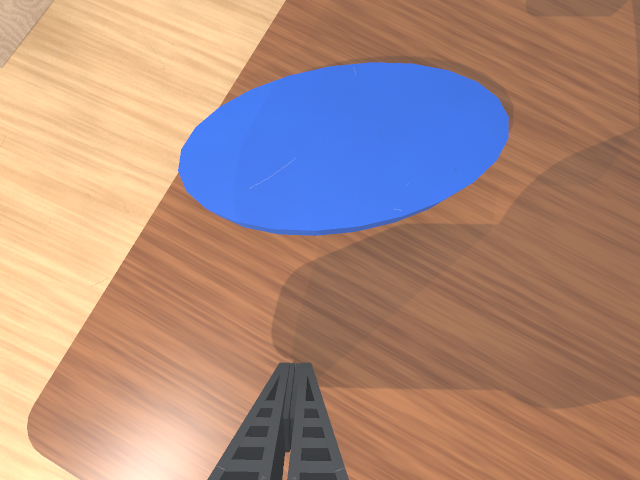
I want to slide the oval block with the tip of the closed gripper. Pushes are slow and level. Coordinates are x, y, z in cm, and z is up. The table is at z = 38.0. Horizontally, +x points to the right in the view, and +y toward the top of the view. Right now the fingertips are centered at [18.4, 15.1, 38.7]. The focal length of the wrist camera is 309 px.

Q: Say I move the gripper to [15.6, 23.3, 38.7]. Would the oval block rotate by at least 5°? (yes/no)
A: yes

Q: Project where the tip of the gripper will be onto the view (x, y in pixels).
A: [231, 177]

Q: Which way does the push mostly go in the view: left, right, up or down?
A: up

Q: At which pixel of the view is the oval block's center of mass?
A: [343, 151]

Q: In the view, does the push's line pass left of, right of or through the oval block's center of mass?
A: Left of it
